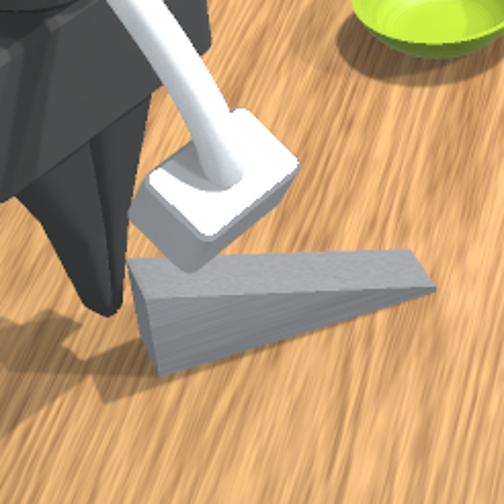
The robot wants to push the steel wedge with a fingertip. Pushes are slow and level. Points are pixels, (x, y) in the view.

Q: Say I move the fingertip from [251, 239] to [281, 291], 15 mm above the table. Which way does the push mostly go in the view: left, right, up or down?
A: down

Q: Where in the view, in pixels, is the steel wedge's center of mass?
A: [246, 300]

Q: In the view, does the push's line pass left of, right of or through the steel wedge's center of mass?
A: Right of it

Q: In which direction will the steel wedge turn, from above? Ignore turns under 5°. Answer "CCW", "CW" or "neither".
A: CW
